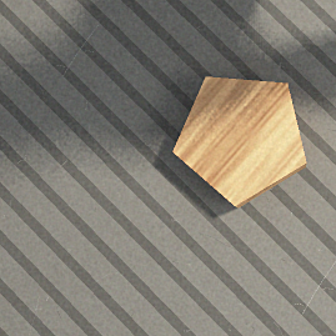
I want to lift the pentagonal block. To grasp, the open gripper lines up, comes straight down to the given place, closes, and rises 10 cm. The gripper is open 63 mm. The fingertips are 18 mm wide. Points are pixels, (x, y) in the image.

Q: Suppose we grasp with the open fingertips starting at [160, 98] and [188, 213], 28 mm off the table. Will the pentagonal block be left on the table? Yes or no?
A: Yes
